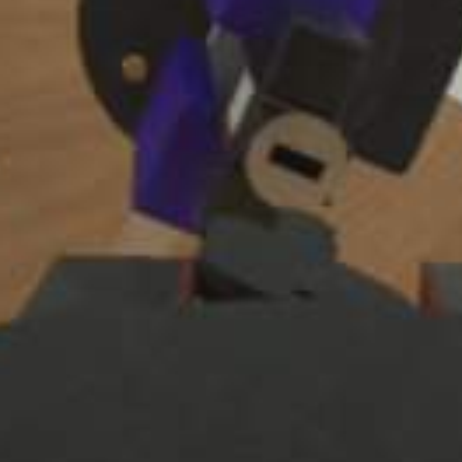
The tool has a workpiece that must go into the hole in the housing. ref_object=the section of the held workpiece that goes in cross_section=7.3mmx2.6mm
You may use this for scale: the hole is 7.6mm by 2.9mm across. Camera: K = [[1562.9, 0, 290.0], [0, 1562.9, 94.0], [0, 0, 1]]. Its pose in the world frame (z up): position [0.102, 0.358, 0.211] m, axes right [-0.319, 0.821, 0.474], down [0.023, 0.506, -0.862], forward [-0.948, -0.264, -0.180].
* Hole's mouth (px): [296, 162]
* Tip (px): [307, 223]
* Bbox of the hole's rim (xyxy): [266, 141, 327, 183]
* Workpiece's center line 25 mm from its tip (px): [306, 282]
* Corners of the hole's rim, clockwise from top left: [274, 141], [327, 163], [318, 183], [266, 161]
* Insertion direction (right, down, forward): [-0.09, -0.20, 0.98]
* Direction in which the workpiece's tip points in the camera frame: [0.02, -0.15, 0.99]
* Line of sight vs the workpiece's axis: 14°
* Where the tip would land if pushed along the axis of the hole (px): [287, 164]
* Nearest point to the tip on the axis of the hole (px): [318, 220]
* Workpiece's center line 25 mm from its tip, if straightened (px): [332, 293]
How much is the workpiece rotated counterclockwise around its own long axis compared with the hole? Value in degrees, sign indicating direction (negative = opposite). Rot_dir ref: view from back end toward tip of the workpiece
0
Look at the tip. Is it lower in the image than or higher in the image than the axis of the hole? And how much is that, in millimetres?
Lower, 0.3 mm
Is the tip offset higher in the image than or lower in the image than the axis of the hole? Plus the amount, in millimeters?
Lower, 0.3 mm
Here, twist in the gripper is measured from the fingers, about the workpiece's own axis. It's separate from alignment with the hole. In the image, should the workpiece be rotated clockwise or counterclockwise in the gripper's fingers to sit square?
counterclockwise
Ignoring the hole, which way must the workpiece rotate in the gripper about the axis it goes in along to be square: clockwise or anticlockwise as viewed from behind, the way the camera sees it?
anticlockwise
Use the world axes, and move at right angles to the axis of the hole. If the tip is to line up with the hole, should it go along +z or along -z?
+z
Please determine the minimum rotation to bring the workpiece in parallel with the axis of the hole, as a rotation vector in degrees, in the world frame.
[0, 0, 6]
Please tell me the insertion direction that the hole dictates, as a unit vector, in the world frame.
[-0.90, -0.43, -0.05]
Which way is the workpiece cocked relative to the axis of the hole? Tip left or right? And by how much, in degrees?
Right, 6°
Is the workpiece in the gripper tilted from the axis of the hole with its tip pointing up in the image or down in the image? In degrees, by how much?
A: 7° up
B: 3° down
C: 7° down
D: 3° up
B
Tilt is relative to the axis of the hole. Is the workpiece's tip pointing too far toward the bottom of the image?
Yes
